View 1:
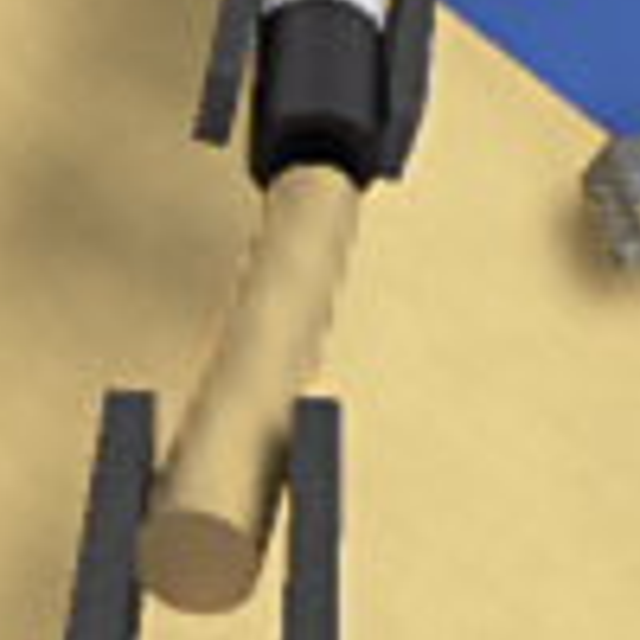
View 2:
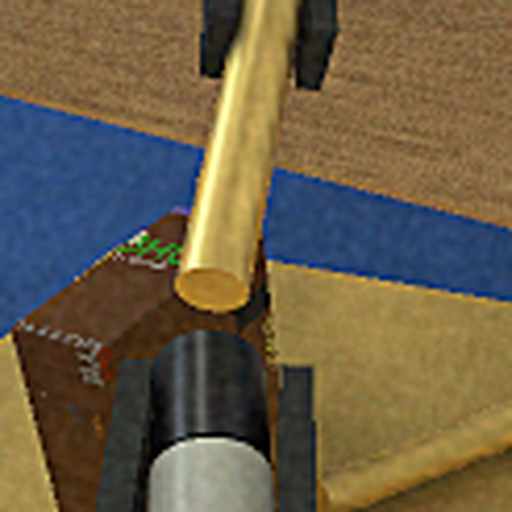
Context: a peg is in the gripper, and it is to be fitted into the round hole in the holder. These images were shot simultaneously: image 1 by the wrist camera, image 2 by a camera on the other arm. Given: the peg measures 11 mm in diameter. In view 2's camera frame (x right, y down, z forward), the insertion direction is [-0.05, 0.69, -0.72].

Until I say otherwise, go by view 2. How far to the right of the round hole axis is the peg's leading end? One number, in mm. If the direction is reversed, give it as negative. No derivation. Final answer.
1
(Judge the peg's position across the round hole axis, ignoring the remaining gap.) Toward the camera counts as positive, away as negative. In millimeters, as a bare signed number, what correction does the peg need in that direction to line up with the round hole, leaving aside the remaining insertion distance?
-5
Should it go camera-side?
No.
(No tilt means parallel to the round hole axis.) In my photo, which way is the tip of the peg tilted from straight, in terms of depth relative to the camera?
Away from the camera
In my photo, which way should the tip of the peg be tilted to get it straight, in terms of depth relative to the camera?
Toward the camera
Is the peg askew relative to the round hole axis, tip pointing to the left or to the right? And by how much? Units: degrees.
11° left
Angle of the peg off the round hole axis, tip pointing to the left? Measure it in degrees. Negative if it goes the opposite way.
11
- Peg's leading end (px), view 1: (313, 210)
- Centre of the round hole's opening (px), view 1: (312, 162)
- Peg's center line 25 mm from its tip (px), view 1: (276, 320)
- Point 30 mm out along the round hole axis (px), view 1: (303, 357)
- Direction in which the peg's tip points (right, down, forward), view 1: [0.23, -0.57, 0.79]
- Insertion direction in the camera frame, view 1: [0.09, -0.82, 0.56]
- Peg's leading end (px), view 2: (211, 289)
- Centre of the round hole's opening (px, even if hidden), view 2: (208, 373)
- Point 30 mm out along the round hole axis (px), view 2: (206, 251)
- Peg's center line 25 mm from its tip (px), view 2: (238, 161)
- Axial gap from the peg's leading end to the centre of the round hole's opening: 13 mm
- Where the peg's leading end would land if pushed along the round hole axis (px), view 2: (212, 345)
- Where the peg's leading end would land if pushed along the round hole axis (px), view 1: (317, 130)
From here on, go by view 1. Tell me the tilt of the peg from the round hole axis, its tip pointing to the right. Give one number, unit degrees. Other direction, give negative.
7
